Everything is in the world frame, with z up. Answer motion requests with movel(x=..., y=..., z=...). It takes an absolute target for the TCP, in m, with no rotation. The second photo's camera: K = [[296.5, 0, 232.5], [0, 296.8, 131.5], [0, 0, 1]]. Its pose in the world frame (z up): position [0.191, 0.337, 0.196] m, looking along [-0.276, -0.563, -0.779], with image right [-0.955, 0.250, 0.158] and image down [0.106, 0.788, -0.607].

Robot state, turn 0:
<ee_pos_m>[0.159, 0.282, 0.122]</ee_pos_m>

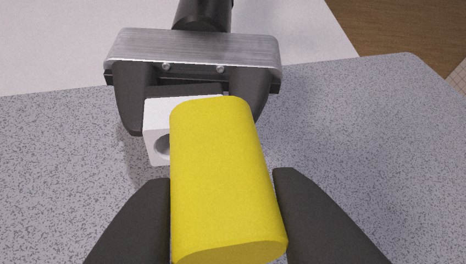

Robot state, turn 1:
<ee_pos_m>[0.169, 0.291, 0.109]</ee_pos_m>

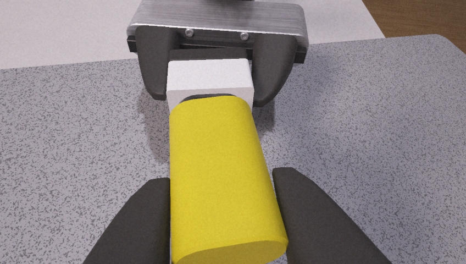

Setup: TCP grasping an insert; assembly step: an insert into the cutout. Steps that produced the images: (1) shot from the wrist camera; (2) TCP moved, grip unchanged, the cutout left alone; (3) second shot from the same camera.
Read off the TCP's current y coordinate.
0.291 m

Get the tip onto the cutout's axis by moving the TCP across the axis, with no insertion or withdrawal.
movel(x=0.165, y=0.292, z=0.088)

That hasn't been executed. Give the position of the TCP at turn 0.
[0.159, 0.282, 0.122]
